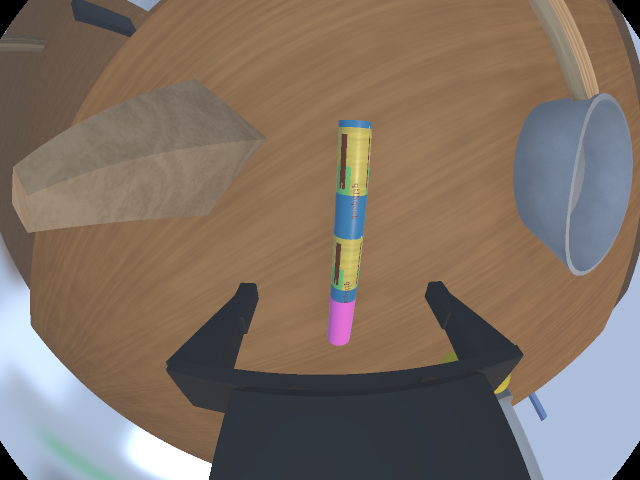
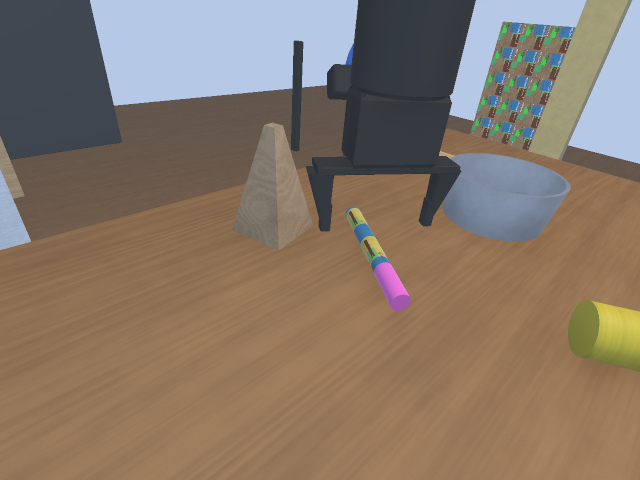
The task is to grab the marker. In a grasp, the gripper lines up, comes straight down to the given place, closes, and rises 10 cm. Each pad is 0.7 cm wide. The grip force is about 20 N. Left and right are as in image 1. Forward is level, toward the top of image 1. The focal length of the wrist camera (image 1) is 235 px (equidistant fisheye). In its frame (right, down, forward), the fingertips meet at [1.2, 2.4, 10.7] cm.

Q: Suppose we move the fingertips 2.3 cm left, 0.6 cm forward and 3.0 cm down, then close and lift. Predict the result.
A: It's held firmly, and lifts cleanly.

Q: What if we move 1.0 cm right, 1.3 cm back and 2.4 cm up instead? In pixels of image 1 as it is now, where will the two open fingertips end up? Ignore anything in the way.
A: [274, 349] and [455, 339]

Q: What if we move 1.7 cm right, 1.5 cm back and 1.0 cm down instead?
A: [297, 302] and [439, 297]
